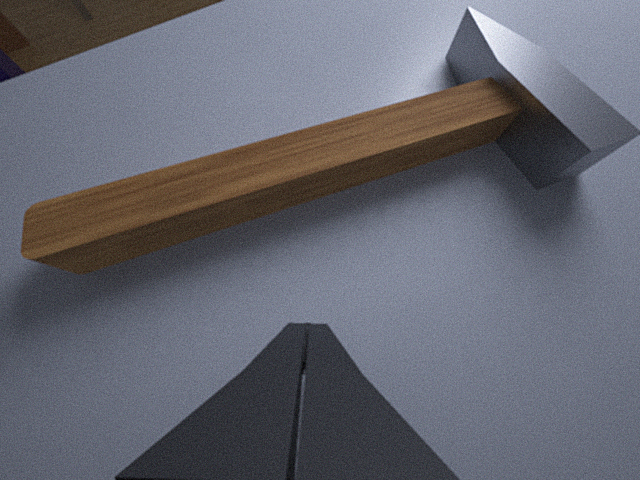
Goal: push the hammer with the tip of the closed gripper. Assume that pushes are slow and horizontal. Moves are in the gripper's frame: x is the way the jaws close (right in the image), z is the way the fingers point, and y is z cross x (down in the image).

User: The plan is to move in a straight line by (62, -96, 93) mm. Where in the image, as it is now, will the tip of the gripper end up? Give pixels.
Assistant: (418, 102)

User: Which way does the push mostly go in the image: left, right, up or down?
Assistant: up

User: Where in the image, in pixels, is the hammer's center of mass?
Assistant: (499, 109)

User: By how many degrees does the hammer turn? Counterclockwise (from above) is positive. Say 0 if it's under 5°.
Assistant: -30
